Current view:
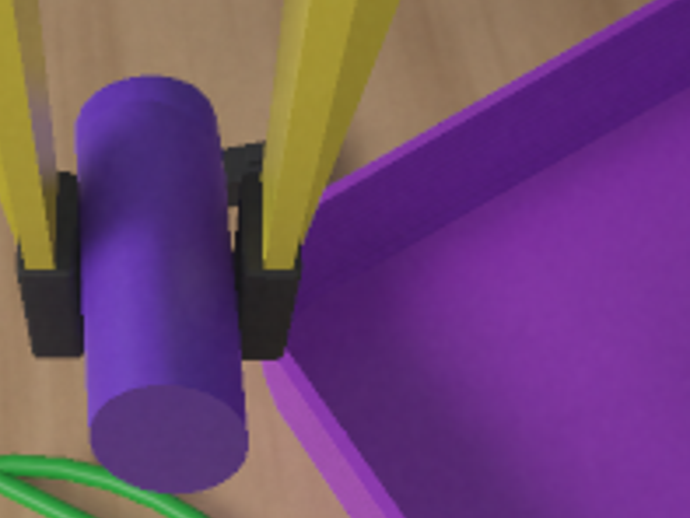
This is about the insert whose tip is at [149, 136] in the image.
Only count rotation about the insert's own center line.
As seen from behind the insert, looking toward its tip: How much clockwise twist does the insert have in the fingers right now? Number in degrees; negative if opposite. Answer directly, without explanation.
-9
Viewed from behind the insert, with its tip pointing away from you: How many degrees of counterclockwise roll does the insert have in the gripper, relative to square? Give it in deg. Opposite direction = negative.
9
